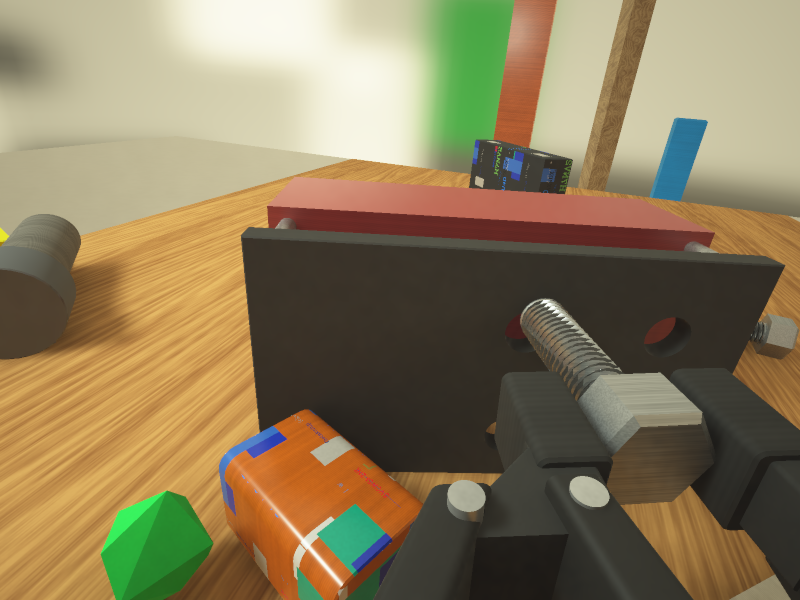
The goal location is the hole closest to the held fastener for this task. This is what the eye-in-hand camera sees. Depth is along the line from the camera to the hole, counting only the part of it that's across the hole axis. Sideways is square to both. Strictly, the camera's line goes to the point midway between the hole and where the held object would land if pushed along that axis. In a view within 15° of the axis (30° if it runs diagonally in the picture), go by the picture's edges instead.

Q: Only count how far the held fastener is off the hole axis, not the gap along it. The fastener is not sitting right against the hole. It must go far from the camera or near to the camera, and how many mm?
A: Far from the camera, by 3.1 mm.

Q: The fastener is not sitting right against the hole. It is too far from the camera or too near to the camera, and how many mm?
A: Too near to the camera, by 3.1 mm.

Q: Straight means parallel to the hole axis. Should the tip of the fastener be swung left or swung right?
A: It should be swung right.

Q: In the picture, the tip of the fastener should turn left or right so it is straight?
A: right

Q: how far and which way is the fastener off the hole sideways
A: 4.8 mm right

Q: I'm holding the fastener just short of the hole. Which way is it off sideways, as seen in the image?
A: Right.
